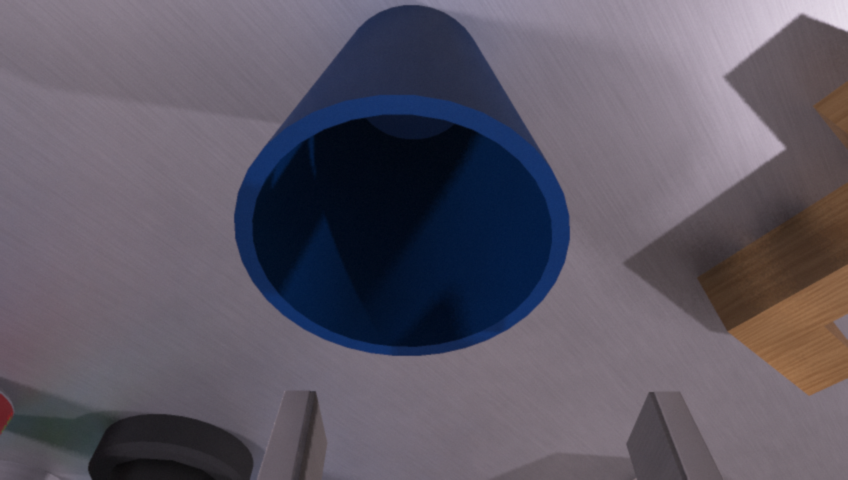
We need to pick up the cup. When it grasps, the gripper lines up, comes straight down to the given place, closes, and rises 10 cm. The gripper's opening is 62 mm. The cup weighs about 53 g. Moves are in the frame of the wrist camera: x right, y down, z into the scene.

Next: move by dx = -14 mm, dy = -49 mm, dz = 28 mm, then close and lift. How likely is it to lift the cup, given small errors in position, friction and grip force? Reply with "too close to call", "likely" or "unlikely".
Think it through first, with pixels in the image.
Open fingertips: (288, 186) and (536, 186)
Their height above the table: 59 mm
Way in: a finger hits the cup at (250, 228).
Answer: unlikely
